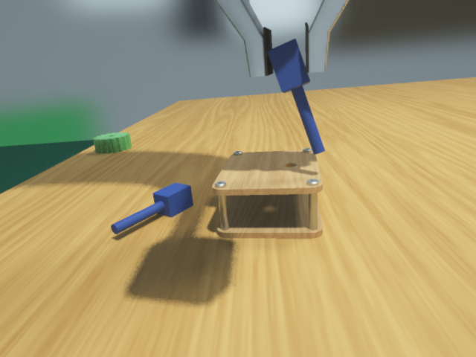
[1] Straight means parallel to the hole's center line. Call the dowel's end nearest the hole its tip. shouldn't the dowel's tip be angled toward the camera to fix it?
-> no
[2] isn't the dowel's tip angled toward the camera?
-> yes
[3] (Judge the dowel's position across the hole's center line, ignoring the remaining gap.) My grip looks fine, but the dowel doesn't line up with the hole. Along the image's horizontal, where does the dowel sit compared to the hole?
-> To the right of it.
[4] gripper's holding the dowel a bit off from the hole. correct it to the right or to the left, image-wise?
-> to the left
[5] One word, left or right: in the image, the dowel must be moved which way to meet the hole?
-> left
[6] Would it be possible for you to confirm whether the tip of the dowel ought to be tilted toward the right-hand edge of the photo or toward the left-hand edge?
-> It ought to be tilted toward the left-hand edge.
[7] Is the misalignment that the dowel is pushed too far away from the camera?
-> No
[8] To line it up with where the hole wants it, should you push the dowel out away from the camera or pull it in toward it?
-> Push out
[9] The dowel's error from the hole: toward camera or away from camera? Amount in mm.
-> Toward camera, 23 mm.
